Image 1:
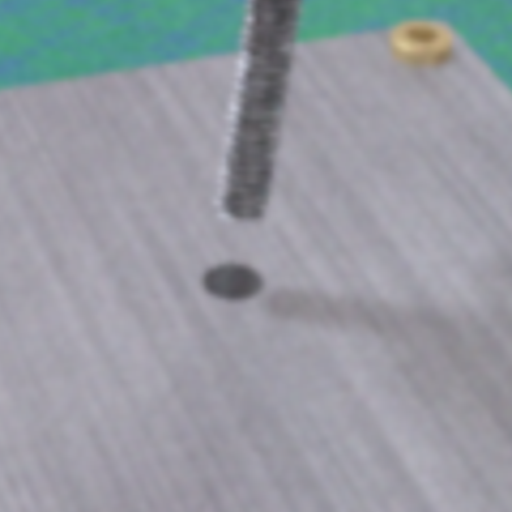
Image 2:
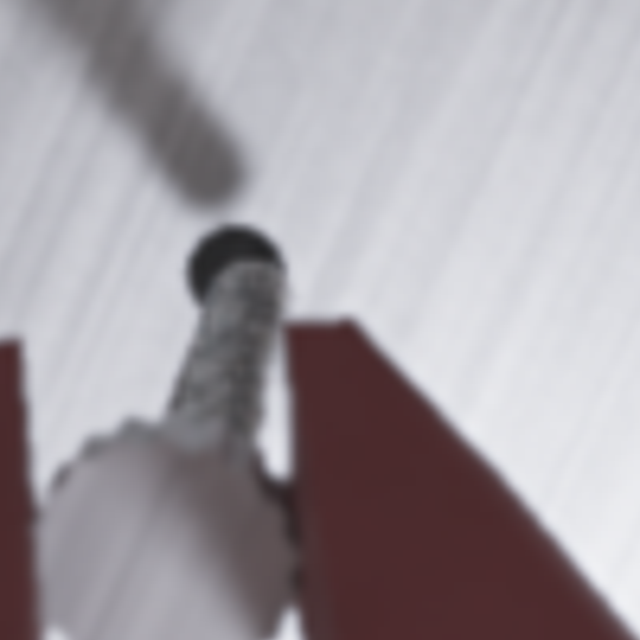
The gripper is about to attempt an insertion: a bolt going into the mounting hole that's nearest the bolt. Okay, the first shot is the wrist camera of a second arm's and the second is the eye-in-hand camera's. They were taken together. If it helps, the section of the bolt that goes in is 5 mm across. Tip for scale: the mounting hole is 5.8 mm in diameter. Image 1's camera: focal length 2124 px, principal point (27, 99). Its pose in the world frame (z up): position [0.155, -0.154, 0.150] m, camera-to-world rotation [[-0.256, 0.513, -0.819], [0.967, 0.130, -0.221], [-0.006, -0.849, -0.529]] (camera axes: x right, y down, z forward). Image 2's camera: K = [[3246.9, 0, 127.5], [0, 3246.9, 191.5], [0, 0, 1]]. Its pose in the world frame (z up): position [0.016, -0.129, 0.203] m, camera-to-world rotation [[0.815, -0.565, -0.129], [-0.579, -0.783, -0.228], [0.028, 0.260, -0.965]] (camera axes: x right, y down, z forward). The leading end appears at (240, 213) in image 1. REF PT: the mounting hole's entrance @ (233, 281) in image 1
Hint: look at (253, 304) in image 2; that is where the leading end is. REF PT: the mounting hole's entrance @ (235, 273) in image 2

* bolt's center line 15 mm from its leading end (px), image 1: (264, 63)
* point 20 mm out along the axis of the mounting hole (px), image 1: (243, 101)
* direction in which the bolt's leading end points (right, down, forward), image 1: [-0.11, 0.91, 0.40]
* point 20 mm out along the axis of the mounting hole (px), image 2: (259, 387)
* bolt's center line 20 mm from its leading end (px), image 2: (205, 441)
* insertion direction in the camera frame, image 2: [-0.03, -0.26, 0.97]
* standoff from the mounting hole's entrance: 8 mm
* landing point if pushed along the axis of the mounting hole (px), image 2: (243, 259)
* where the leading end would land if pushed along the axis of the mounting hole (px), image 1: (235, 287)
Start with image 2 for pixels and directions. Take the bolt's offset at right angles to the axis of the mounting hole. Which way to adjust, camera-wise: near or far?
Far.
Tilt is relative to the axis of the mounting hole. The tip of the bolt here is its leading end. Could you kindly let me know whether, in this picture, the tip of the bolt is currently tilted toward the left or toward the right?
The tip is tilted toward the right.
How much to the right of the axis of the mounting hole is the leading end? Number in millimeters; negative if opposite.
+1
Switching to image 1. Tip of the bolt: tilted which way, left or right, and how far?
5.5° to the left
